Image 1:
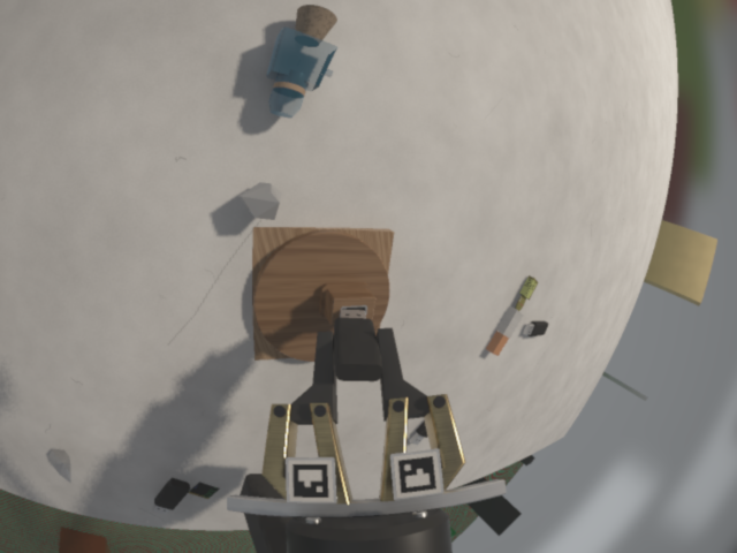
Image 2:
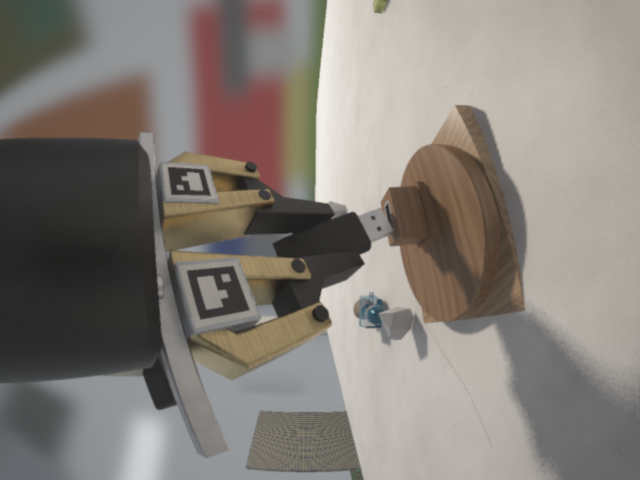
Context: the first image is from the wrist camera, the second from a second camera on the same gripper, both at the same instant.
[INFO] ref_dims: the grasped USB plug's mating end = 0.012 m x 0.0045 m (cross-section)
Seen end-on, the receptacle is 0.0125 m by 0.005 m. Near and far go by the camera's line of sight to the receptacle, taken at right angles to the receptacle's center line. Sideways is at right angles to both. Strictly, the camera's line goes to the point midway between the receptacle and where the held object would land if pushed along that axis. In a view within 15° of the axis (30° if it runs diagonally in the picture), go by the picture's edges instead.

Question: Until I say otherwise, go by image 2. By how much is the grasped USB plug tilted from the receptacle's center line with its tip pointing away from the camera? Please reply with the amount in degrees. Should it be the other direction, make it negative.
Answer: 7
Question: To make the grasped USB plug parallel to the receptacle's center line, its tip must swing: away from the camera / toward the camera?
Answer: Toward
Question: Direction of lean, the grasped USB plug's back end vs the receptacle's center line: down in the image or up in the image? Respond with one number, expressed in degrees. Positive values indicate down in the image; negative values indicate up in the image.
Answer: 15
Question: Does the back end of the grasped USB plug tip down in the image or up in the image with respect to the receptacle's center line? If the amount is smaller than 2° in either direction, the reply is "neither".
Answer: Down
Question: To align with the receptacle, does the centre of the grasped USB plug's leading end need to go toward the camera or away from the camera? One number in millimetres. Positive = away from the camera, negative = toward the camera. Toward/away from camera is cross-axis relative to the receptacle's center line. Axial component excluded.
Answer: 0.6
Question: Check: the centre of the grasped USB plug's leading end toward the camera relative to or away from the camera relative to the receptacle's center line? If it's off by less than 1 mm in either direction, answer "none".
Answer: none
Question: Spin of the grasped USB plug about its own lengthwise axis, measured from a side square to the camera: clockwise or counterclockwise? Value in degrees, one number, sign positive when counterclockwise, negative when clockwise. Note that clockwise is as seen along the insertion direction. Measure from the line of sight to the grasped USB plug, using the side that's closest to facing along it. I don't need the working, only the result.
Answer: 16
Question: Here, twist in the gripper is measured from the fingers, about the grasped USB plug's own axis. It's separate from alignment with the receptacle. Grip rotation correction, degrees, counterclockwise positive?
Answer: +8°
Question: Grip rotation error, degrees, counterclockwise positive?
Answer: -8°
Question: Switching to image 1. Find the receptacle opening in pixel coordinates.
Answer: (353, 311)
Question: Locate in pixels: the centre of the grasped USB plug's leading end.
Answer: (352, 313)
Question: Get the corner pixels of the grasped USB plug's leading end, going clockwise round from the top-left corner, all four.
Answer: (340, 309), (364, 310), (363, 318), (339, 317)
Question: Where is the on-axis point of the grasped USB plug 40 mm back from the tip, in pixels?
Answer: (357, 360)
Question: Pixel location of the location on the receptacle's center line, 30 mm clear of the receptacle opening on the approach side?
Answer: (378, 342)
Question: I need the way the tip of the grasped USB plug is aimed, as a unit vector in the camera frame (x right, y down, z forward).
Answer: [-0.08, -0.32, 0.94]
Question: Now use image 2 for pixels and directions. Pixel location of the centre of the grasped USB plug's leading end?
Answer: (386, 220)
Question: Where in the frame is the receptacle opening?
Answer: (389, 217)
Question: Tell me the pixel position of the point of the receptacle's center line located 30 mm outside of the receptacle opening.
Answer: (320, 223)
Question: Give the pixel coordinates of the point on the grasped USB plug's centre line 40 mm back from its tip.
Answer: (298, 255)
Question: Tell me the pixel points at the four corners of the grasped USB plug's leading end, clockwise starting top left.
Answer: (381, 206), (394, 230), (391, 234), (378, 211)
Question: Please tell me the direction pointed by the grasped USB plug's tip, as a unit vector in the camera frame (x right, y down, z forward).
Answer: [0.92, -0.35, 0.17]
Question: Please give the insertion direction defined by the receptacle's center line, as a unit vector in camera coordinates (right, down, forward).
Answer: [0.99, -0.09, 0.07]
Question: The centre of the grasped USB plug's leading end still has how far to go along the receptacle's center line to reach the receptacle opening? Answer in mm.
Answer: 1.8 mm
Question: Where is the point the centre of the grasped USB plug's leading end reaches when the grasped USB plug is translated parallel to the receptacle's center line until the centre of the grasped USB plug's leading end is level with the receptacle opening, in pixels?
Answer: (390, 220)
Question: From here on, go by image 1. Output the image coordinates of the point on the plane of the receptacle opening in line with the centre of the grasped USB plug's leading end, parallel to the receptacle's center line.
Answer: (351, 312)
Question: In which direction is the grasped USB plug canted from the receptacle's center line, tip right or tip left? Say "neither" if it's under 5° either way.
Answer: Right
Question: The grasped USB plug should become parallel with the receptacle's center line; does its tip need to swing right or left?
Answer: Left
